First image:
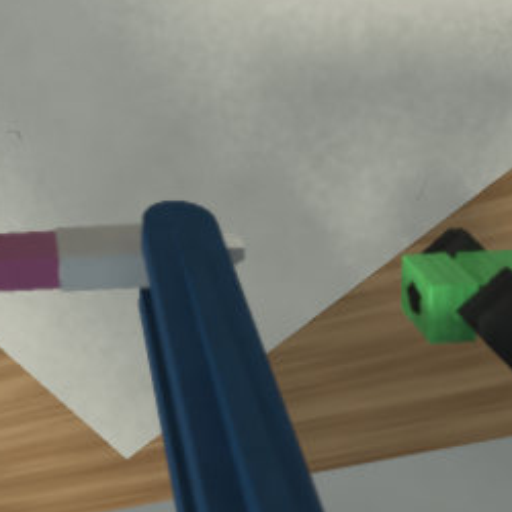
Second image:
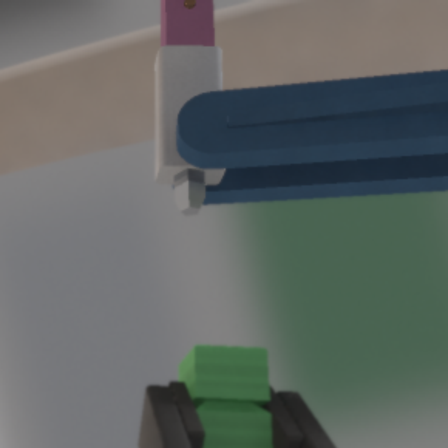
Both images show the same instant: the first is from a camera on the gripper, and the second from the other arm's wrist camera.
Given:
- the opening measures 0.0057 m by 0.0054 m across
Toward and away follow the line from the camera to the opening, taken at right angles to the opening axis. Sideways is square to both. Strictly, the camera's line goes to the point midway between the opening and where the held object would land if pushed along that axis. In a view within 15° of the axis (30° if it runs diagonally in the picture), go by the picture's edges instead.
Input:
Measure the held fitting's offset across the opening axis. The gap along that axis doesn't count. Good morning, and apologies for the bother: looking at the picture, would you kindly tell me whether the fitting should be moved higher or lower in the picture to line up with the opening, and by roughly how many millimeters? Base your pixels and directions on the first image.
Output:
Lower, by 9.1 mm
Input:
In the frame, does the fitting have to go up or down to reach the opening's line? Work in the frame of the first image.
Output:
It has to go down in the frame.
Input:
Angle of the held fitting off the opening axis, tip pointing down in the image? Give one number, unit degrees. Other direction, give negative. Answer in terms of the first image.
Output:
0
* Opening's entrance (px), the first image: [414, 298]
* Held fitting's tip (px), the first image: [242, 249]
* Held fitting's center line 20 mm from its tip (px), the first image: [125, 255]
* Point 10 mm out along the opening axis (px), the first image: [356, 301]
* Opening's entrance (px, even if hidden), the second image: [220, 355]
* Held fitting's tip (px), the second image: [190, 211]
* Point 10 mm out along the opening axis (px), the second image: [218, 293]
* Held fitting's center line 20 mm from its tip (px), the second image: [188, 111]
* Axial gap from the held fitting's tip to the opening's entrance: 28.8 mm
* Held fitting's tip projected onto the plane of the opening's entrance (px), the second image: [193, 371]
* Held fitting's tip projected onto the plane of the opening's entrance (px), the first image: [410, 241]
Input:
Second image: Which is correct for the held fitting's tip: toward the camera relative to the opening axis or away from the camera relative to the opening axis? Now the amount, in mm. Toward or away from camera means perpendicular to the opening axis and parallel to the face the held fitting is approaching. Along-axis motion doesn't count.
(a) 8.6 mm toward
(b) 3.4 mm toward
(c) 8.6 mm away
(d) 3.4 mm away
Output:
c
